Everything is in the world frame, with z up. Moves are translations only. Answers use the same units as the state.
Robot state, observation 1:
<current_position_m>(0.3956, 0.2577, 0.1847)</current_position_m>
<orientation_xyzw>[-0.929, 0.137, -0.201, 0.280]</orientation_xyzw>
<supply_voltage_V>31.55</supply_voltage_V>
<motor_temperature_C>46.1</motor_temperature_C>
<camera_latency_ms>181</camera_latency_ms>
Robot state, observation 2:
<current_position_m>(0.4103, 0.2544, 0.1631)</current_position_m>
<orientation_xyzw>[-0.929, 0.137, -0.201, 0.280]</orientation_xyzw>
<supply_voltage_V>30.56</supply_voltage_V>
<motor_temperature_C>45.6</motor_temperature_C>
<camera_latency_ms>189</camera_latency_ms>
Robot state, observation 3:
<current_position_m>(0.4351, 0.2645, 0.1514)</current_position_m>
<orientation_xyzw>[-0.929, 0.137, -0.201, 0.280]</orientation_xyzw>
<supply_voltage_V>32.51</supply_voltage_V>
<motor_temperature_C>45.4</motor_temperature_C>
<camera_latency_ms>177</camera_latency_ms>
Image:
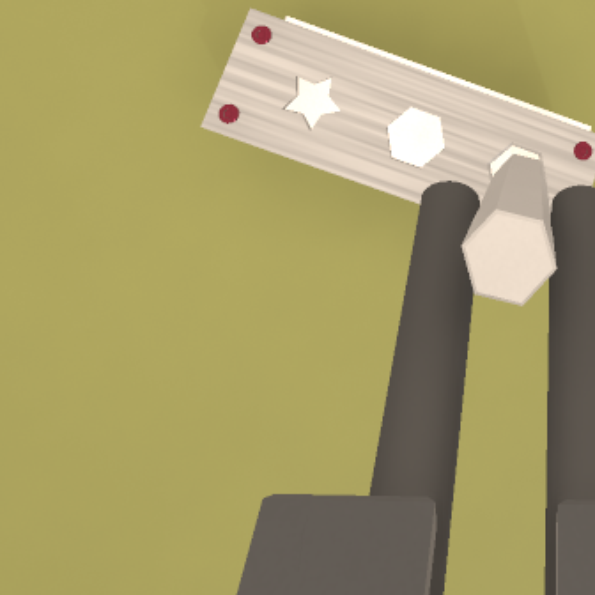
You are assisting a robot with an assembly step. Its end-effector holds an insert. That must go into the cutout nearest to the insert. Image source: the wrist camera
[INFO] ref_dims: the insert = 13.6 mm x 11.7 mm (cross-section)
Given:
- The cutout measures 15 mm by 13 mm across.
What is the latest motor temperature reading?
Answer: 45.4 C
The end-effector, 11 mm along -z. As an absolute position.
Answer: (0.4351, 0.2645, 0.1404)
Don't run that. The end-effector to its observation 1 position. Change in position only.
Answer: (-0.0395, -0.0068, 0.0333)
